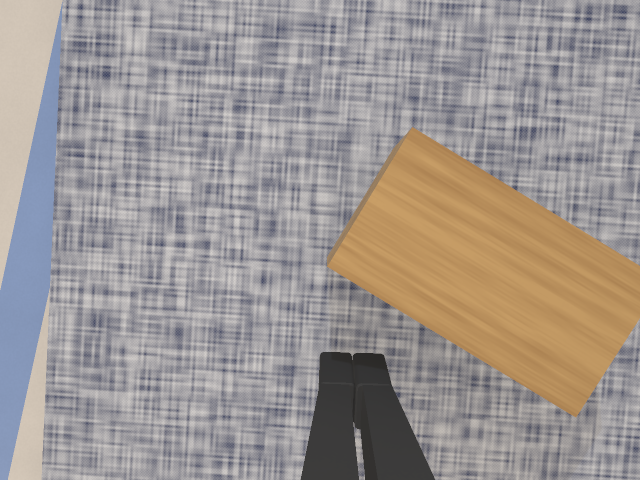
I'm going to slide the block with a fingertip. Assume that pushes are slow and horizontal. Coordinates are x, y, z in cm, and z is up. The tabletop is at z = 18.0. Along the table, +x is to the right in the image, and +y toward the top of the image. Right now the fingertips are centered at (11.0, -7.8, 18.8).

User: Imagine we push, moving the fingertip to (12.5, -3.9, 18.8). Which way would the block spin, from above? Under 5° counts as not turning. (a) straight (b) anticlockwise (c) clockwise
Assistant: c

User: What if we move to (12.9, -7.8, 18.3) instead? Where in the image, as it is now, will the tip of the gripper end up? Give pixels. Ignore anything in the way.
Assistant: (406, 367)

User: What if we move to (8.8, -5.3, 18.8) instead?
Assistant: (286, 298)
